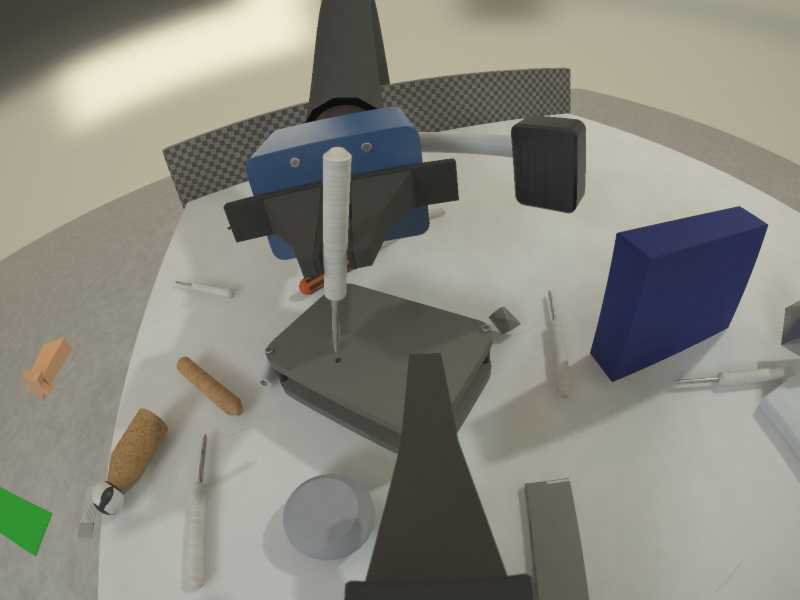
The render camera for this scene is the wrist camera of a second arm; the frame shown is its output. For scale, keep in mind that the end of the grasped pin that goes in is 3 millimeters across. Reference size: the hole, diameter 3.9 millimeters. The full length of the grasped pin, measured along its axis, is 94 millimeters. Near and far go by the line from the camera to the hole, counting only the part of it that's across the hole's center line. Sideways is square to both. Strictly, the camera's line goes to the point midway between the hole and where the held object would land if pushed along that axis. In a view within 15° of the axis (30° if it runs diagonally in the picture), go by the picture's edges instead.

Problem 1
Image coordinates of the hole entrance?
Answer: [337, 360]
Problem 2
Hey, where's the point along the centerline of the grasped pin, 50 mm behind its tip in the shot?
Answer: [335, 265]
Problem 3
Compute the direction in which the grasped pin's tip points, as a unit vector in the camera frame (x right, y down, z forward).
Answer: [-0.11, 0.72, 0.69]
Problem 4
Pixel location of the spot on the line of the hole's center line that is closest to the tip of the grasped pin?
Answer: [326, 327]
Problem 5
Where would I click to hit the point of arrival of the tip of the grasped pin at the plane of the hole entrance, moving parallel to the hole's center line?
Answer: [347, 385]
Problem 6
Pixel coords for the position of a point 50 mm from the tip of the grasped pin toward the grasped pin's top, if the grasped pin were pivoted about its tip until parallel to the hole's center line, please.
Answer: [304, 258]
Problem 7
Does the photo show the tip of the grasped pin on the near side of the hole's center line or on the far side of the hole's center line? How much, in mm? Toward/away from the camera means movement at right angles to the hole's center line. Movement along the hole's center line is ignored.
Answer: near side, 19 mm
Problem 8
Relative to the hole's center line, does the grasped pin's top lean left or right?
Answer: right
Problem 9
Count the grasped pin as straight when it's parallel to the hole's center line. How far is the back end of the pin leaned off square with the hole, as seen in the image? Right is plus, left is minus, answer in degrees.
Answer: 11°
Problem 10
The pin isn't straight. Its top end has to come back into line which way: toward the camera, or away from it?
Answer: away
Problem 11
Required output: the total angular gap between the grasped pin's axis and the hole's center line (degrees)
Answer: 15°
